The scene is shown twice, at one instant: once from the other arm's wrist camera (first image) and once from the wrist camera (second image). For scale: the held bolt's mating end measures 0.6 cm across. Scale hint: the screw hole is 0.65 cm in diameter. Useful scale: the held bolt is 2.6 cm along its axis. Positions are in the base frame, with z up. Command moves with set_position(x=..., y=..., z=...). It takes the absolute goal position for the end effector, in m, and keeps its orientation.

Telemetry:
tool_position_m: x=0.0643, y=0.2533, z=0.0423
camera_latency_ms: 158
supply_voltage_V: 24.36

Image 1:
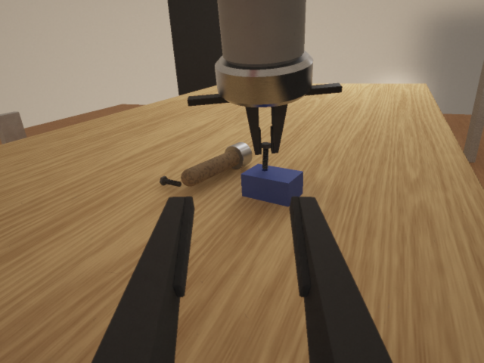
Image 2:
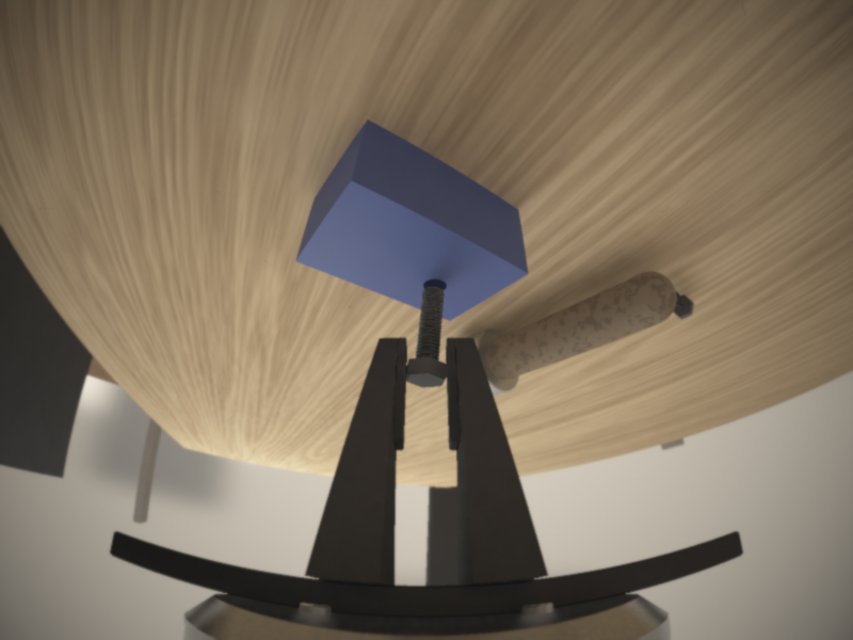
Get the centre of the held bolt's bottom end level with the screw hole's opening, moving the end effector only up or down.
set_position(x=0.0643, y=0.2533, z=0.0407)
